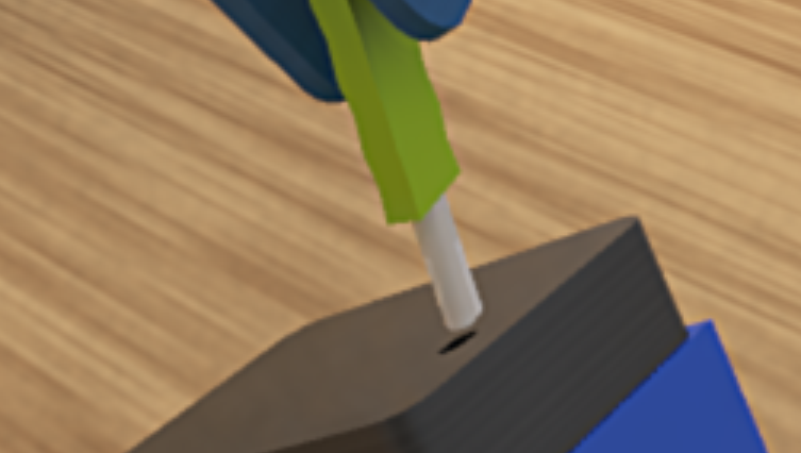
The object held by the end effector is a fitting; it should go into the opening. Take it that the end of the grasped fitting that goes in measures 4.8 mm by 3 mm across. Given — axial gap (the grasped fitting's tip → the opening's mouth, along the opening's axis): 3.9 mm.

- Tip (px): [464, 318]
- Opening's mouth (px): [457, 342]
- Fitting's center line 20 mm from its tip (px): [402, 130]
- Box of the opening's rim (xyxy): [438, 330, 476, 354]
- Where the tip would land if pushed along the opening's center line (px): [481, 352]
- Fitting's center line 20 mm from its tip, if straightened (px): [375, 131]

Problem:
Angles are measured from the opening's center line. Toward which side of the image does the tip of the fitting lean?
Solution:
Left

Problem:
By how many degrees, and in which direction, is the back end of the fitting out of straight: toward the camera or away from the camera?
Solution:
14°, toward the camera

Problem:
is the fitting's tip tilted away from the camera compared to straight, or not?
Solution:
yes

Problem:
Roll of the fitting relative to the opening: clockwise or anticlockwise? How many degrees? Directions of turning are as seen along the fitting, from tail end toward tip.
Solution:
Unclear from this view: probably between 10° clockwise and 21° anticlockwise. A closer look or another angle would help.

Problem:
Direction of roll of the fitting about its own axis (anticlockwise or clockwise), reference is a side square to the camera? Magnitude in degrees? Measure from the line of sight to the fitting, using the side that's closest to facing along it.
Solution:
Hard to tell from this view: probably between 46° clockwise and 14° clockwise. I'd look again from closer, or from another side.

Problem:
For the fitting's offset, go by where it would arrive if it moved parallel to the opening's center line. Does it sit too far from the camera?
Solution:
No.
